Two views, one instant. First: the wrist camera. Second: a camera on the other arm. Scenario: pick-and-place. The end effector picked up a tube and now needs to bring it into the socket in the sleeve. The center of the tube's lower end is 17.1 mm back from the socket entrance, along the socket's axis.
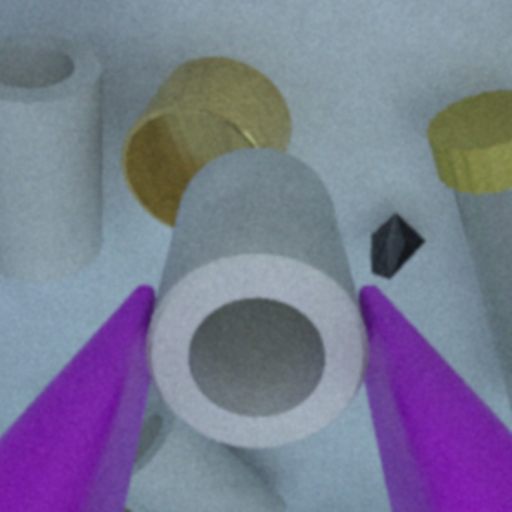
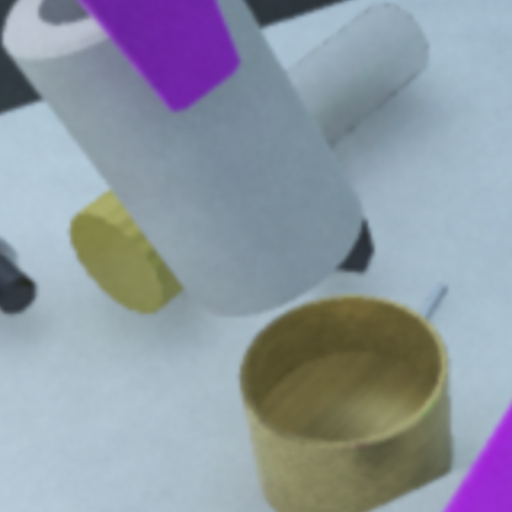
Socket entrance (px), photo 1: [194, 176]
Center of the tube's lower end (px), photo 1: [256, 223]
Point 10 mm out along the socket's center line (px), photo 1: [182, 198]
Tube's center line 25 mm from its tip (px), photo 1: [256, 268]
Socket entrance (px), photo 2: [344, 365]
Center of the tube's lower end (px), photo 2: [275, 245]
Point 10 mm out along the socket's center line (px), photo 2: [340, 329]
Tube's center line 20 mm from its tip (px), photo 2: [223, 167]
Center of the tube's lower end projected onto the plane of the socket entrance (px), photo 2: [285, 309]
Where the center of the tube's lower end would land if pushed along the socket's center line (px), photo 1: [271, 183]

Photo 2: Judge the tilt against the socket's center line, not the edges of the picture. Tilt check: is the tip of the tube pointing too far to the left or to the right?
right

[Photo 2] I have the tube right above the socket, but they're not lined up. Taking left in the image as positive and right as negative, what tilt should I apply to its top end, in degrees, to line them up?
-20°

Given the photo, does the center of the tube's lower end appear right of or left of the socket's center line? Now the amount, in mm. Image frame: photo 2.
9.8 mm left

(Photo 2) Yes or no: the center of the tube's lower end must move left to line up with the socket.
No

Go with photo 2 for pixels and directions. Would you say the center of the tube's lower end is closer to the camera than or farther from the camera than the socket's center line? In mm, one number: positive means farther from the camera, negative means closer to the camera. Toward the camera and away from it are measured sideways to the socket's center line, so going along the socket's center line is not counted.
+17.6

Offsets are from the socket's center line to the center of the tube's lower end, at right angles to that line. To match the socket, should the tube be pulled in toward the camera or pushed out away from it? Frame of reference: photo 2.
Pulled in

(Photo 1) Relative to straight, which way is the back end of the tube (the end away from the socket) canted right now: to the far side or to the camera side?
Camera side
